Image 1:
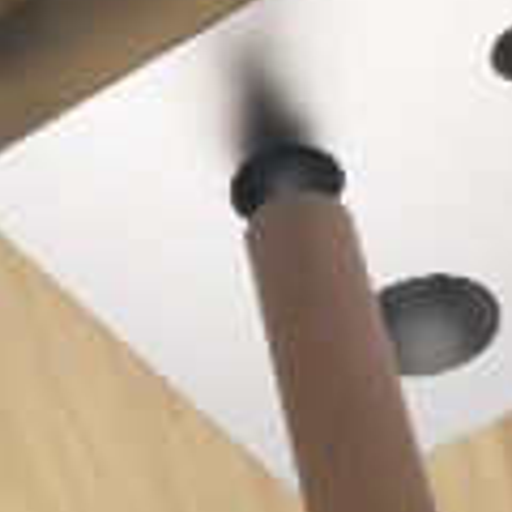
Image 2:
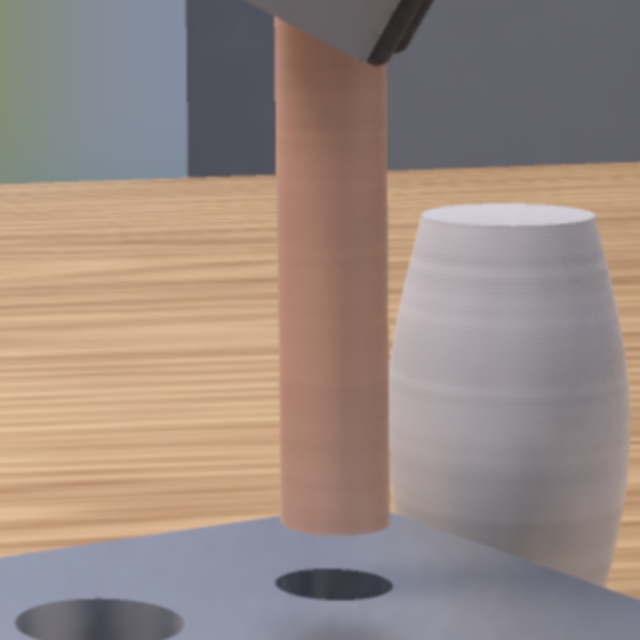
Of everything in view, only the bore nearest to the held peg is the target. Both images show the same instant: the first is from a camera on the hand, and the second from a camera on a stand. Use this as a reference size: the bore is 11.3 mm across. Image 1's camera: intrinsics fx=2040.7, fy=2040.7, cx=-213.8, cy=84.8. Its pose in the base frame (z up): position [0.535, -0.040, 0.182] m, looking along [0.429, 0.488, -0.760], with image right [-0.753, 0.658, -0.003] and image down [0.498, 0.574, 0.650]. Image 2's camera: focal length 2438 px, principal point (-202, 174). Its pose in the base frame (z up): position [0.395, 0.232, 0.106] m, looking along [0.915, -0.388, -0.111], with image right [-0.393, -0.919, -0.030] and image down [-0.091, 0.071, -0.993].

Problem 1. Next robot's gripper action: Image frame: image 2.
It's lined up and straight, so push it straight in.
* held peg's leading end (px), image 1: (298, 231)
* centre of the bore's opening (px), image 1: (286, 187)
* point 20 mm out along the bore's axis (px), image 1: (327, 341)
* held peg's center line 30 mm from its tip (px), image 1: (363, 486)
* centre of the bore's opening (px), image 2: (333, 584)
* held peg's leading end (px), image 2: (335, 522)
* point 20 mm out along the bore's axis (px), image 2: (332, 382)
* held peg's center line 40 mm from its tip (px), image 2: (331, 112)
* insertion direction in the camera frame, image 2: [0.03, 0.99, 0.11]
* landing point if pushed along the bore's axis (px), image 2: (335, 584)
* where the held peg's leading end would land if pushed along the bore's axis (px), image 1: (286, 186)

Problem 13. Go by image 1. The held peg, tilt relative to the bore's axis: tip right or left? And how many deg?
0°
